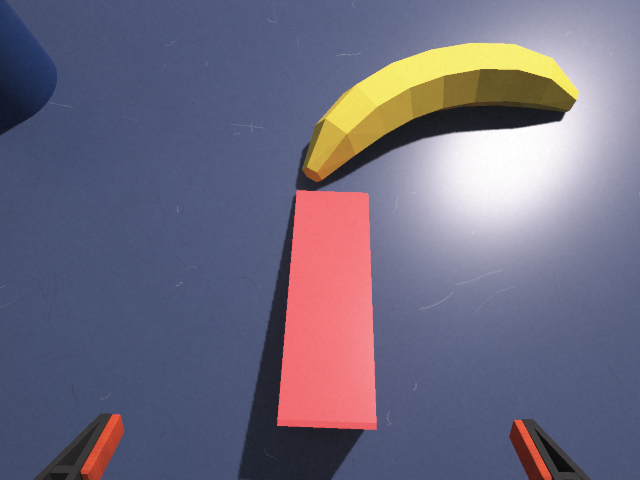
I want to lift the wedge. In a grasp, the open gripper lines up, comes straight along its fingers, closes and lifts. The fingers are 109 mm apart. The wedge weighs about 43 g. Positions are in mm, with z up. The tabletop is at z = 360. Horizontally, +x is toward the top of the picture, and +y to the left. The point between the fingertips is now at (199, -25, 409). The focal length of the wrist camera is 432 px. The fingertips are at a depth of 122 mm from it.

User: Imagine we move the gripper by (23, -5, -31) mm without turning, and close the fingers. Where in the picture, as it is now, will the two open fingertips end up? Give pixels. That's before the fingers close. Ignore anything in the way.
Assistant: (183, 351) and (480, 355)

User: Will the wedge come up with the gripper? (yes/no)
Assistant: yes

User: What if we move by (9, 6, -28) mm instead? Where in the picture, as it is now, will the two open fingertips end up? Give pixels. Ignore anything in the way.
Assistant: (143, 390) and (455, 394)

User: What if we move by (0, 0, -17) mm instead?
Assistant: (145, 419) and (488, 424)

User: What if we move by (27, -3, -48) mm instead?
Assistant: (189, 345) and (457, 349)

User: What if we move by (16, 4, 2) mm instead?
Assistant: (114, 364) and (490, 369)

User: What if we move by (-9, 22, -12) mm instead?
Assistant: (61, 454) and (424, 459)
